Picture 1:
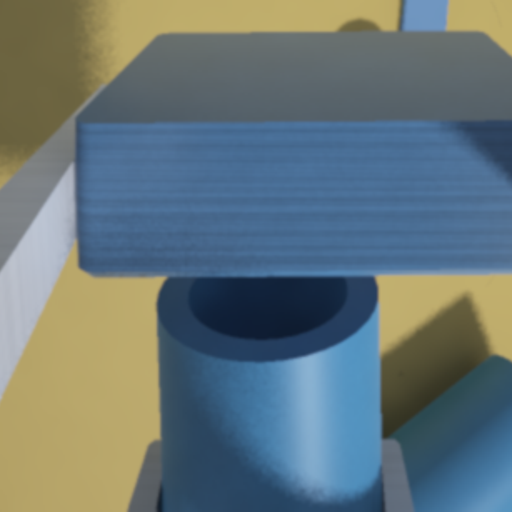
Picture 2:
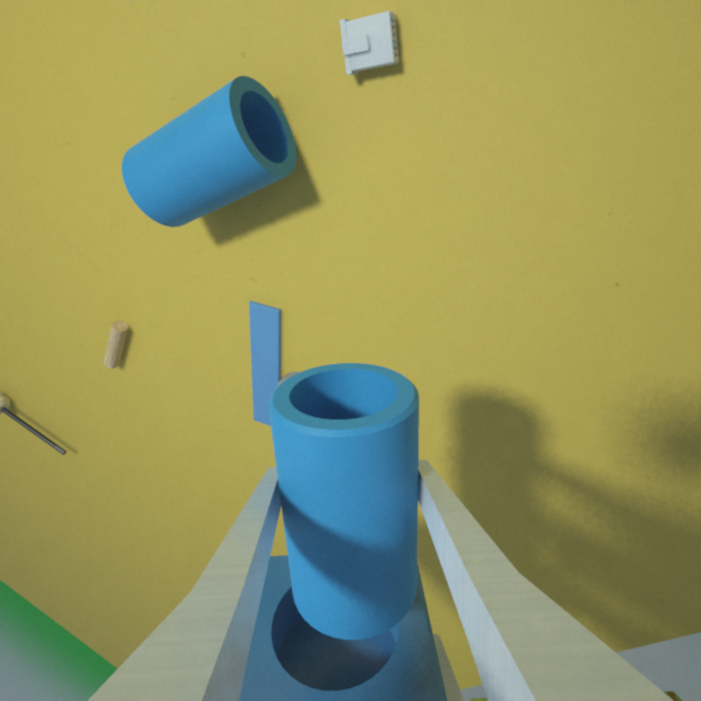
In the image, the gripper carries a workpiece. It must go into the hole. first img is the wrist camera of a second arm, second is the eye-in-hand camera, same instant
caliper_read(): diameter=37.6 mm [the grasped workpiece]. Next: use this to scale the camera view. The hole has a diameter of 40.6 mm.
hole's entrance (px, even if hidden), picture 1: (306, 188)
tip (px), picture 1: (268, 290)
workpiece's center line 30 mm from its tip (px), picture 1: (272, 457)
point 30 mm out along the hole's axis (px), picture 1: (307, 361)
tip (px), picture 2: (354, 579)
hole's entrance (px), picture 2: (335, 621)
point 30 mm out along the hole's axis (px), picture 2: (330, 551)
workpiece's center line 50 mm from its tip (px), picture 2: (346, 439)
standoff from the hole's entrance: 17.6 mm
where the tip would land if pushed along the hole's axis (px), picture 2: (356, 618)
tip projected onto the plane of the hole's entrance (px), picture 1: (267, 188)

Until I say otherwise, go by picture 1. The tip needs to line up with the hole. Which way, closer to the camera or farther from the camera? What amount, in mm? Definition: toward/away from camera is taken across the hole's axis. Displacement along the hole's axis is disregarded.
closer, 0.6 mm

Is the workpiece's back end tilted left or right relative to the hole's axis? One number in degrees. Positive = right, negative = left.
0.7

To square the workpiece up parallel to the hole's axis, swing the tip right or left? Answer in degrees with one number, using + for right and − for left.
0.7

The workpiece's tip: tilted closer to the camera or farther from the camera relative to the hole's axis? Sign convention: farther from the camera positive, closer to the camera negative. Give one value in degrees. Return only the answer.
-1.4

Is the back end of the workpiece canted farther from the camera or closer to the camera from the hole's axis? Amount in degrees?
farther, 1.4°
